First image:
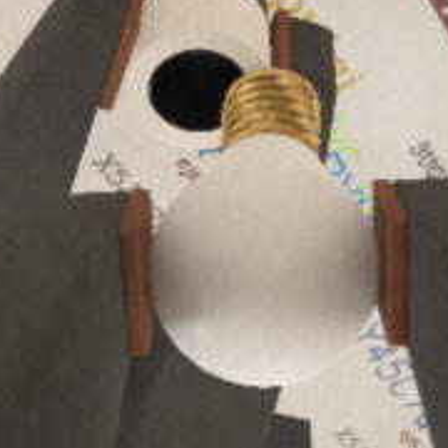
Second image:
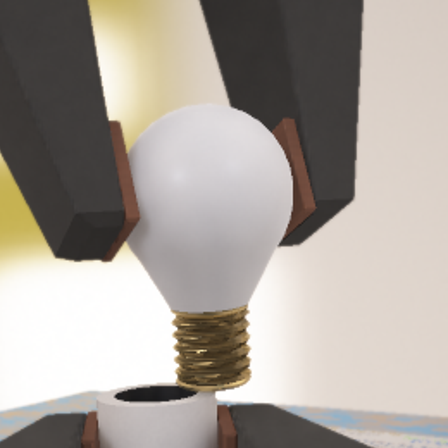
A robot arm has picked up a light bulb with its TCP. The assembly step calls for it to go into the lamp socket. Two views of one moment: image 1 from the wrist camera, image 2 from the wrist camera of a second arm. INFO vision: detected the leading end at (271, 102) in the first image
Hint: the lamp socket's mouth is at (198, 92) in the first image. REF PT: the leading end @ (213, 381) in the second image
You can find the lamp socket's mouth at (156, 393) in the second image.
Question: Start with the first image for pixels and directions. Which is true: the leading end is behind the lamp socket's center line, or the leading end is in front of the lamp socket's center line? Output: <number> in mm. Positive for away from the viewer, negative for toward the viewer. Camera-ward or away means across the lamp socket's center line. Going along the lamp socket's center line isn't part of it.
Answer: 1
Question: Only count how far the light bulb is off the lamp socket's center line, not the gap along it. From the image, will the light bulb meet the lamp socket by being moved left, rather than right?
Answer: Yes
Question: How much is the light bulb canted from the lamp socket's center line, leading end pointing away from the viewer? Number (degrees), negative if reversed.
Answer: -6
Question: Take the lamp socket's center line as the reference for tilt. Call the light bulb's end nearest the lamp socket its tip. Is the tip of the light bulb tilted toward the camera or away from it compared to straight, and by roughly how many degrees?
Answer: Toward the camera, 6°
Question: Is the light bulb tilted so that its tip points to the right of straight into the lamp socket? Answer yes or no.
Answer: yes
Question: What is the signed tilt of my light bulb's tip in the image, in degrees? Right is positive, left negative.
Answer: 4°
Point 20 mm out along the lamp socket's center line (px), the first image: (196, 181)
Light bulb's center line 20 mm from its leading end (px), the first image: (267, 204)
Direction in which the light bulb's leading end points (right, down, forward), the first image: [0.08, -0.73, 0.68]
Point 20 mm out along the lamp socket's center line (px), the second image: (149, 278)
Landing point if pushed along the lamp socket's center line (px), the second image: (213, 387)
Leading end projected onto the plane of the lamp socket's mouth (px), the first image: (271, 97)
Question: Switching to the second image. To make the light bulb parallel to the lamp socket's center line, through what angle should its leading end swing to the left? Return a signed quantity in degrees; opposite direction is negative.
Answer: 1
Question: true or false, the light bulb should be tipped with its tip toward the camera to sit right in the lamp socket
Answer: true
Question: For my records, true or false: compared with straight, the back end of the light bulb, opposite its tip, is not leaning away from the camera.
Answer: True
